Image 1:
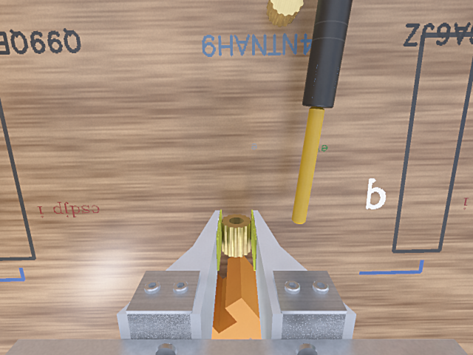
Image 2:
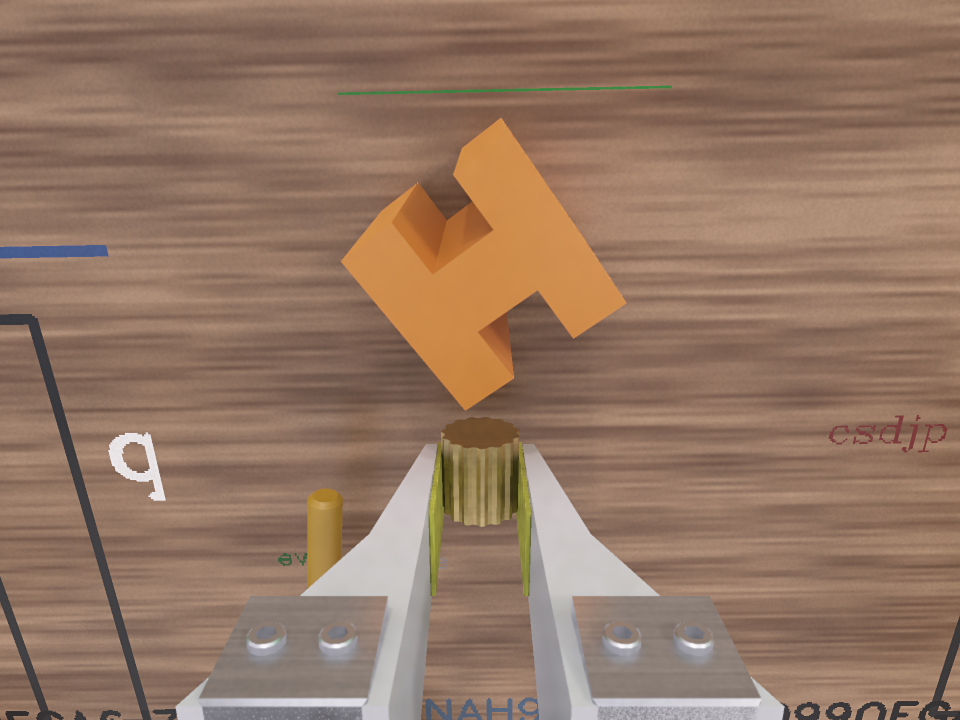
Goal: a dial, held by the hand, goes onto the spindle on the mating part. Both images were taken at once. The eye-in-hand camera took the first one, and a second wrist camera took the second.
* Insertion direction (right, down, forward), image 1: [0.10, -0.97, -0.24]
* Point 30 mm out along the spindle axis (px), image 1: (290, 269)
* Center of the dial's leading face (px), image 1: (236, 220)
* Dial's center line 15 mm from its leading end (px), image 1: (236, 244)
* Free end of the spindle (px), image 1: (298, 222)
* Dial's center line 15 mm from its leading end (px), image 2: (480, 443)
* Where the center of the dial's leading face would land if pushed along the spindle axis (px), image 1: (236, 217)
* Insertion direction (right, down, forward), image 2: [-0.10, 0.92, 0.38]
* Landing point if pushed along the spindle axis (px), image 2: (479, 512)
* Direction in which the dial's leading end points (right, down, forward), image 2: [0.00, 0.95, 0.31]
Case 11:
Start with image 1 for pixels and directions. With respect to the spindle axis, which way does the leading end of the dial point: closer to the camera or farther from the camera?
Closer
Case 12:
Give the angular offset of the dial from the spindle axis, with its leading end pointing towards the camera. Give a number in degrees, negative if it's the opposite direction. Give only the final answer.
5
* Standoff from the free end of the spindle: 0.18 cm
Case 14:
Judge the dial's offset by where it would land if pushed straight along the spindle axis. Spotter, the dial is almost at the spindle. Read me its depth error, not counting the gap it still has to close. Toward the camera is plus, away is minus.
+7.5 mm
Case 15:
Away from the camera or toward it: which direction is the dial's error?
Toward the camera.
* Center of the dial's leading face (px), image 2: (480, 506)
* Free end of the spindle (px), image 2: (325, 495)
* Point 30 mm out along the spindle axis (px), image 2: (326, 371)
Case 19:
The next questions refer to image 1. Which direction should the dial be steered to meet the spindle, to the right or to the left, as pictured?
It should be steered to the right.
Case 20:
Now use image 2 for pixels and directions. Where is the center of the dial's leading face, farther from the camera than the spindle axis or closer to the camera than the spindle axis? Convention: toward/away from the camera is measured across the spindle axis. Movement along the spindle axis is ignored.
Closer
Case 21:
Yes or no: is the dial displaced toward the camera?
Yes
